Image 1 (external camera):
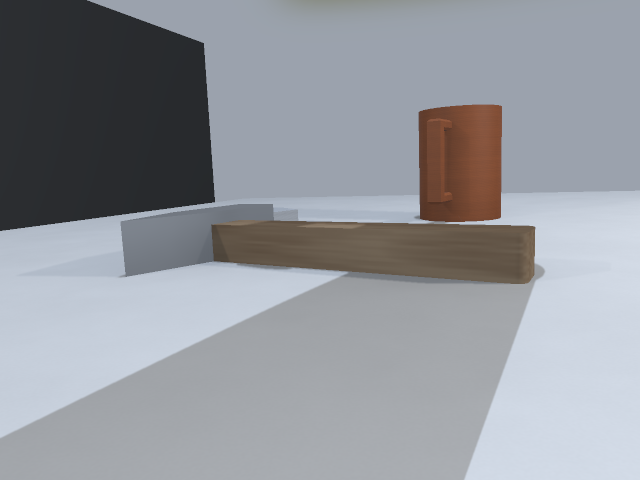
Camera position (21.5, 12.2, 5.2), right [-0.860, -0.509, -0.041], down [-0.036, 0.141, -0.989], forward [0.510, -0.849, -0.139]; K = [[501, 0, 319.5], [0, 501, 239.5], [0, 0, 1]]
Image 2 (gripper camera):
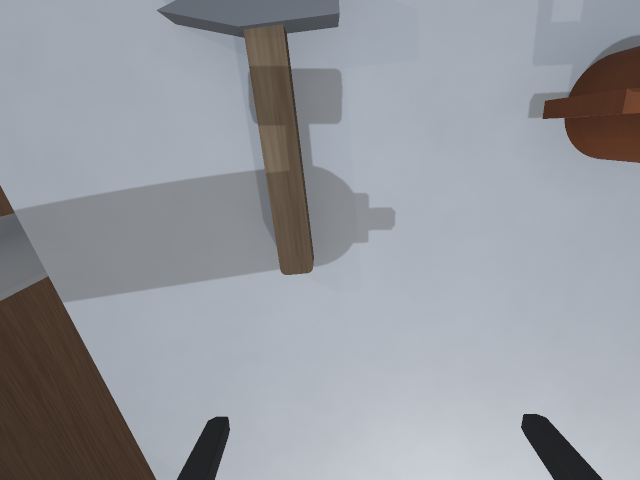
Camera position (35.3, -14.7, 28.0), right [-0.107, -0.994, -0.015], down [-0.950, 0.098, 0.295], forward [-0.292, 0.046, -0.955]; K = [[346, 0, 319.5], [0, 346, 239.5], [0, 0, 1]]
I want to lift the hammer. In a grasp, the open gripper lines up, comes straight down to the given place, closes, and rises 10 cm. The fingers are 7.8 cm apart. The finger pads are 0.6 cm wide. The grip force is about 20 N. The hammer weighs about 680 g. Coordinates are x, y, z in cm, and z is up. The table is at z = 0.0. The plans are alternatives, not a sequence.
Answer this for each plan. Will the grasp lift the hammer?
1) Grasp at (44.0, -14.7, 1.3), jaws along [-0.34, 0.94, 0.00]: No.
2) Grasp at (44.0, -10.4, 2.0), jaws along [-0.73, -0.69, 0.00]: No.
